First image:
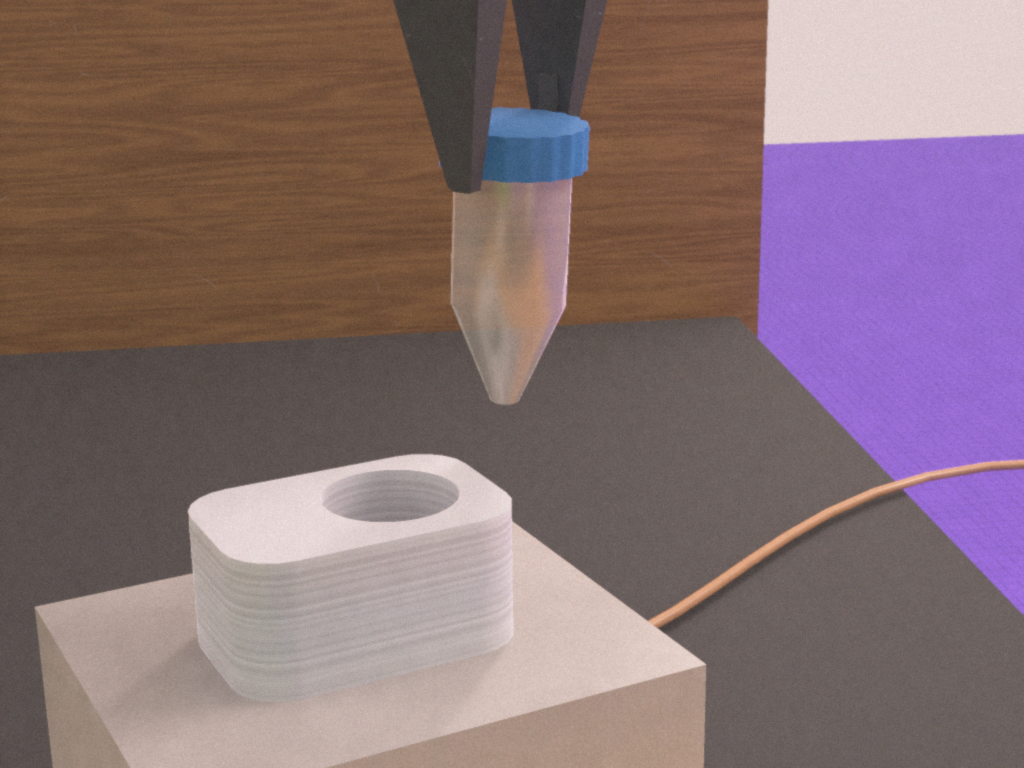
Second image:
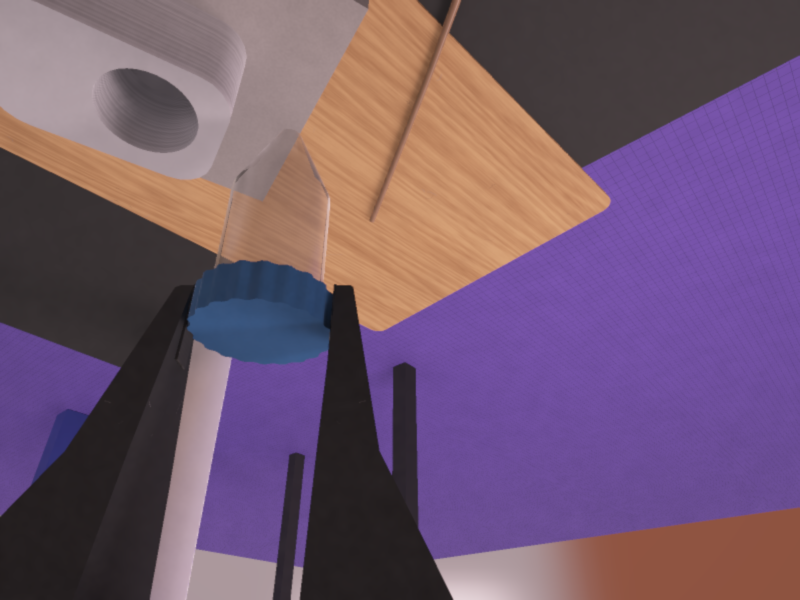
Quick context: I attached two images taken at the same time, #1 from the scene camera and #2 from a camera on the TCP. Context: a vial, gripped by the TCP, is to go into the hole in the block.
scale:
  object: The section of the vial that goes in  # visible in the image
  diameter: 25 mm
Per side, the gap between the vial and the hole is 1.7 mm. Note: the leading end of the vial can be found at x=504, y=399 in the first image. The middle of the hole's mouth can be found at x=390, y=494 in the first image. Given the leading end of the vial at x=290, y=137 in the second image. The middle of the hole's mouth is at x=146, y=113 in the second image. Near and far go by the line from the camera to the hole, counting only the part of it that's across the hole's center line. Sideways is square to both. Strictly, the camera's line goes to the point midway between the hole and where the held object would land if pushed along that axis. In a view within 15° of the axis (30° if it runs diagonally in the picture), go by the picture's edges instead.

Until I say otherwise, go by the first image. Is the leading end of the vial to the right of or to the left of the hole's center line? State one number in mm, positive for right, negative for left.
24.8
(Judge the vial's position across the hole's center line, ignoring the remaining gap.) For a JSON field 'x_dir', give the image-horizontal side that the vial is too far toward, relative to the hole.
right
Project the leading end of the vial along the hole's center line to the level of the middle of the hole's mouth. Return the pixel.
x=505, y=435
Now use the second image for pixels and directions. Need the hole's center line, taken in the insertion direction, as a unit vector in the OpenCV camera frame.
[0.00, -0.82, 0.57]
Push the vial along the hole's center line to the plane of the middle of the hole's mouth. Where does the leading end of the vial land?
x=293, y=118
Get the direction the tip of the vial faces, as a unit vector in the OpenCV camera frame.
[0.00, -0.85, 0.52]
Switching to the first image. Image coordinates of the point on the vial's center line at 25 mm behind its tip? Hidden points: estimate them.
x=508, y=291
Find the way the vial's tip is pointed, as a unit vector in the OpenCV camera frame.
[-0.04, 0.94, 0.34]
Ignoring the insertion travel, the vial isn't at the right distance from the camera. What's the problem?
It's too far from the camera.
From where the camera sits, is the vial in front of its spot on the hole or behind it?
behind
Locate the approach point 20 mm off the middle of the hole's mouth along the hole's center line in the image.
x=386, y=402
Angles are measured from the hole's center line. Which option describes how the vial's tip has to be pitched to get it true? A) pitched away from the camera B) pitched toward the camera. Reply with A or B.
B
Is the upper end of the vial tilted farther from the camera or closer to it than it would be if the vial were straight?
closer
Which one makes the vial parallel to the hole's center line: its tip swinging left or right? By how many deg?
3° right
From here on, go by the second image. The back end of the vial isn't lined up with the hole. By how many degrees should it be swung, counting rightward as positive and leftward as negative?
-2°
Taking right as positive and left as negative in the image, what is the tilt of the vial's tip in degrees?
-2°
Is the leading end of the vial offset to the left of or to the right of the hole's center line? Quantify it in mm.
37.9 mm right
